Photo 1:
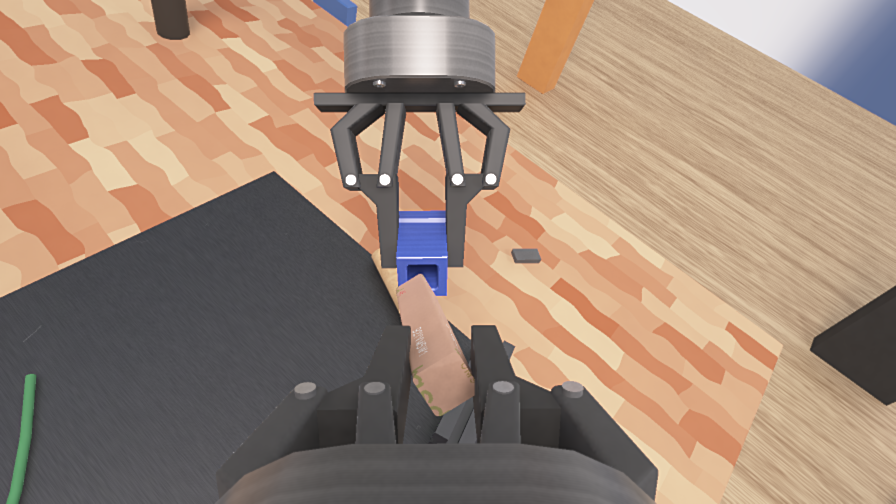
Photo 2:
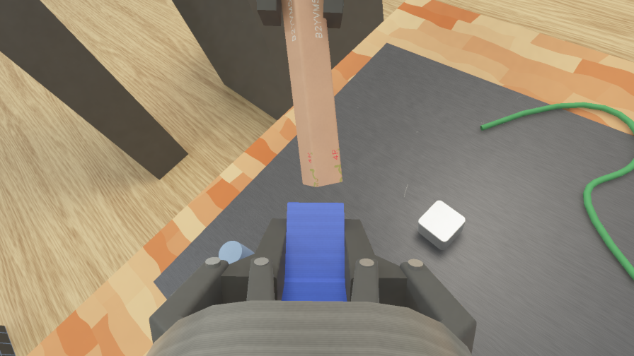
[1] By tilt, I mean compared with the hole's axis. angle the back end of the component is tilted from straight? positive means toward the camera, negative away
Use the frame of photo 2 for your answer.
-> +25°
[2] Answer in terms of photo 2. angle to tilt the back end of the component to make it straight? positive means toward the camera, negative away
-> -25°
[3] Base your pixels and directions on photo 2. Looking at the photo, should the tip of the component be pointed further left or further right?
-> It should be pointed further left.
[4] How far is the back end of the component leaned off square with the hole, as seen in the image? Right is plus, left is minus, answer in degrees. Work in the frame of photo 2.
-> -7°
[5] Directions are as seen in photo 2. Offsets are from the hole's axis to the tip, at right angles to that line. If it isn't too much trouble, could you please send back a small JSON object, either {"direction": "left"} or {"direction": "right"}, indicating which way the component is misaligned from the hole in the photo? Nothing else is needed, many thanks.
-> {"direction": "right"}
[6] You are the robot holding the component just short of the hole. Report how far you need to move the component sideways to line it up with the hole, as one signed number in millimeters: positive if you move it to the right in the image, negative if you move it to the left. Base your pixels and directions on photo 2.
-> -2.7 mm
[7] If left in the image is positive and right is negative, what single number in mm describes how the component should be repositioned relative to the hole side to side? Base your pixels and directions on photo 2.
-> +2.7 mm
